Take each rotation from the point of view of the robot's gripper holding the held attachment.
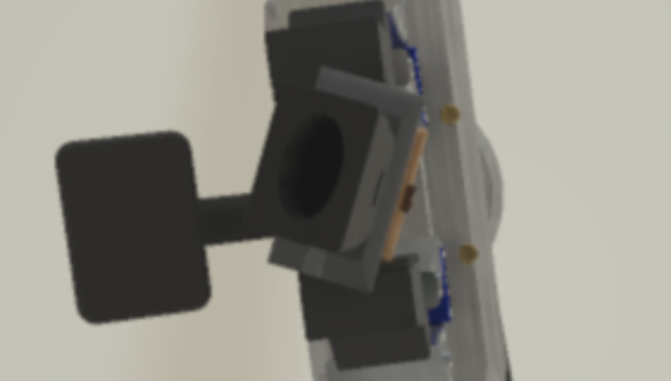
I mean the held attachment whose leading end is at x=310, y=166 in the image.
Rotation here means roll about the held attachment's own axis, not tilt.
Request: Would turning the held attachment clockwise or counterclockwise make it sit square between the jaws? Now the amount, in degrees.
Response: 24° clockwise
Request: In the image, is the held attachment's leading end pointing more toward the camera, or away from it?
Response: Toward
